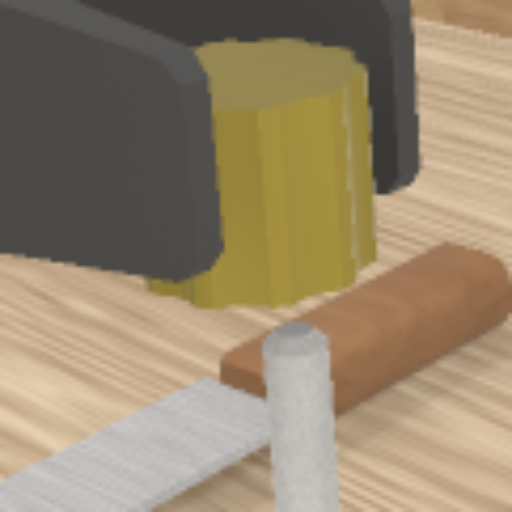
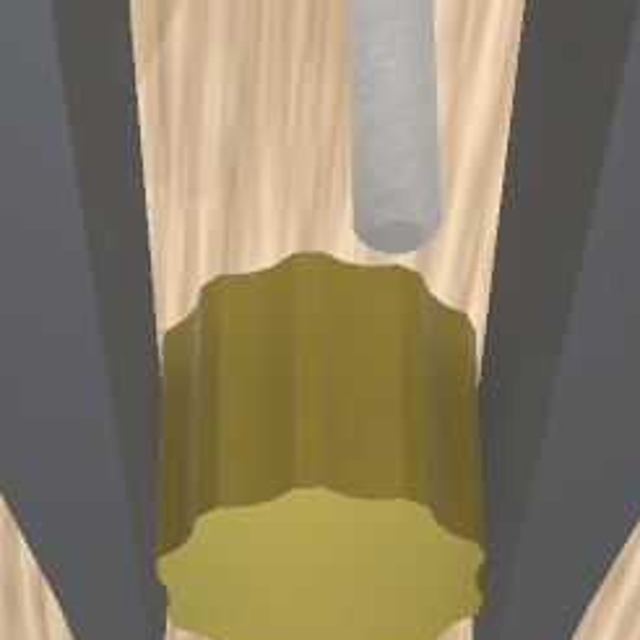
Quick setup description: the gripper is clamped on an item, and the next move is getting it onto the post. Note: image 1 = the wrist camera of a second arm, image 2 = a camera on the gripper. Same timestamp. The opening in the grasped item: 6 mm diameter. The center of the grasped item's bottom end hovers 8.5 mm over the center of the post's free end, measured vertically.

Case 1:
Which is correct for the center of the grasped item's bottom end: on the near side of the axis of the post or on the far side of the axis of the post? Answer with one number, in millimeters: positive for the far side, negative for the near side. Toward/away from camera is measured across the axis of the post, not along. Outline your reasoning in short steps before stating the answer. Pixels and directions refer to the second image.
The second image: leading end at (319, 363), post at (397, 237)
The first image: leading end at (257, 260), post at (294, 329)
Let g be the gap along the axis, d the offset away from the second image's camera, and s the offset to the right in the second image
s ≈ -5.0 mm
In the second image it looks 7.2 mm out along the axis: 0.75 g + 0.67 d + 0.02 s = 7.2
In the first image it looks 5.9 mm out along the axis: 0.91 g - 0.3 d + 0.29 s = 5.9
Solving: g = 8.5 mm, d = 1.4 mm
Answer: 1.4

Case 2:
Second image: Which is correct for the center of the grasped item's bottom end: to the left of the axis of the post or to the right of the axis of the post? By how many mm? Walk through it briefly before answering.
Leading end at (319, 363), post at (397, 237)
Gap along the axis ≈ 8.5 mm
Pushed straight on, it lands at (318, 254)
Its miss has a component of 78.6 px left
Scale that way ≈ 15.71 px/mm
Offset = 78.6 / 15.71 = 5.0 mm
Answer: 5.0 mm left
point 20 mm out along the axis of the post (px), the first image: (277, 109)
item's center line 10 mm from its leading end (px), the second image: (320, 499)
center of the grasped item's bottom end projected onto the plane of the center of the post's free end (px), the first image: (264, 354)
